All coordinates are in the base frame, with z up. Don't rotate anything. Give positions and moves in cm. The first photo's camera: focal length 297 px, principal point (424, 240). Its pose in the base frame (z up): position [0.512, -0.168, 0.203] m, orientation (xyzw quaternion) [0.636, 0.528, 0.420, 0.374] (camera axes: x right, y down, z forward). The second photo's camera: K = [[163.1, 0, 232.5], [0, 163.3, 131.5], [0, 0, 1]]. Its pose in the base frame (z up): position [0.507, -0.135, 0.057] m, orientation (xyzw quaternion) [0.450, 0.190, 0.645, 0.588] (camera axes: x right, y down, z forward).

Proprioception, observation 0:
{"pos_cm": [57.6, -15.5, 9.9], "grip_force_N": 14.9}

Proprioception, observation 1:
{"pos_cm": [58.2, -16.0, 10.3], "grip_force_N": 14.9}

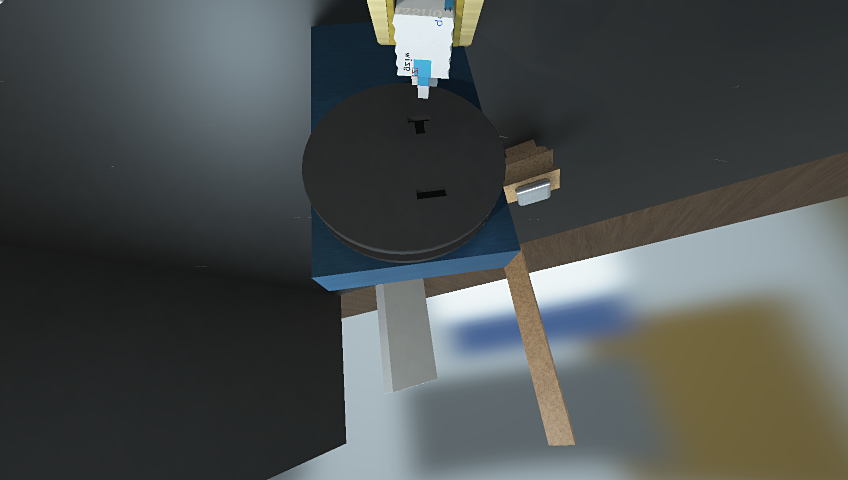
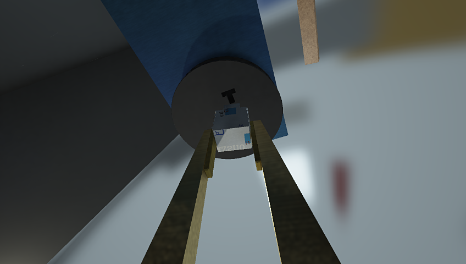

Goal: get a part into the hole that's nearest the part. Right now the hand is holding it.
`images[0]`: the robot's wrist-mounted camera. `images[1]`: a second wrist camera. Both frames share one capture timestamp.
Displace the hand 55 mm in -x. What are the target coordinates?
[52.7, -16.0, 10.3]
